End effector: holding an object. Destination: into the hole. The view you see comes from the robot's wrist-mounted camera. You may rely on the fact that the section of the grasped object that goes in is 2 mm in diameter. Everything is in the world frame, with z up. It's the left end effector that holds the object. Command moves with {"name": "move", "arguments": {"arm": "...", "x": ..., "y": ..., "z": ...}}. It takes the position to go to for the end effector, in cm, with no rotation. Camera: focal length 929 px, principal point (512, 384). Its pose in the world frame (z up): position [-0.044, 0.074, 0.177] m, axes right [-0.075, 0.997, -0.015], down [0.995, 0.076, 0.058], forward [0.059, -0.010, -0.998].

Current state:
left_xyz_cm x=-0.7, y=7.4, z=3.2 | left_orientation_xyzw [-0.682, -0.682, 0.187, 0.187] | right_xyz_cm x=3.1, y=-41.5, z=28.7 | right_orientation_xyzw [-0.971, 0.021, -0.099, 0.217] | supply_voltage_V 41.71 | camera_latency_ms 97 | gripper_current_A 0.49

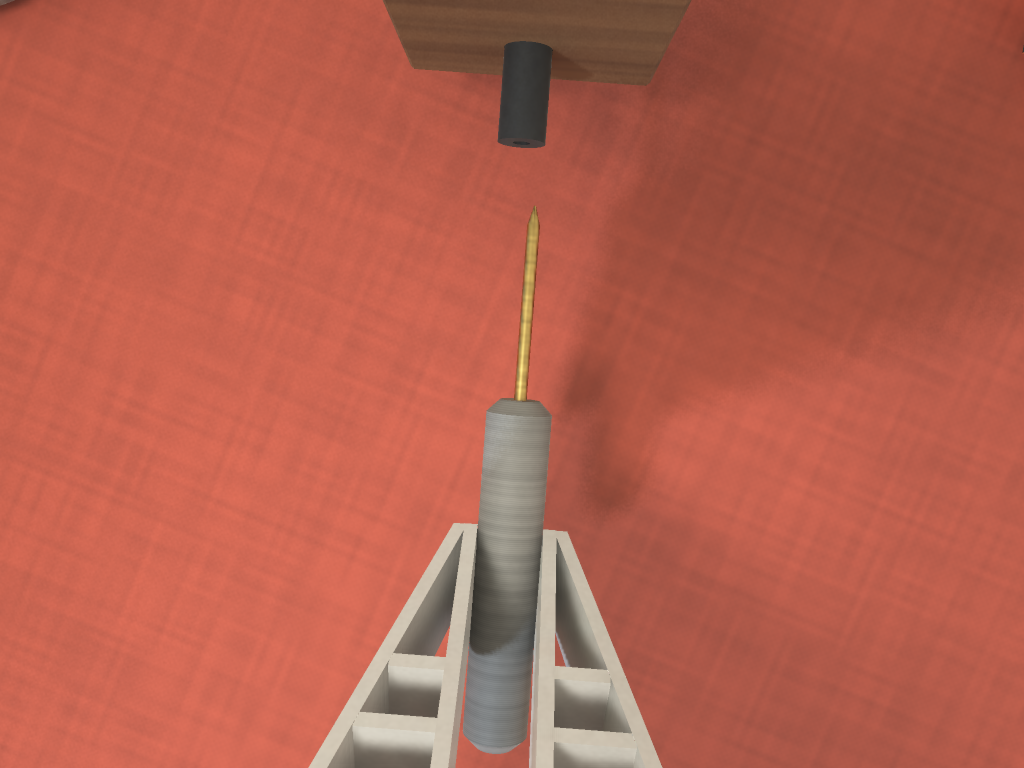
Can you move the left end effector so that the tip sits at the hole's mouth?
{"name": "move", "arguments": {"arm": "left", "x": -1.5, "y": 7.1, "z": 3.6}}
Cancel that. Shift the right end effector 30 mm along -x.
{"name": "move", "arguments": {"arm": "right", "x": 0.1, "y": -41.5, "z": 28.7}}
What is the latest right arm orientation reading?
[-0.971, 0.021, -0.099, 0.217]
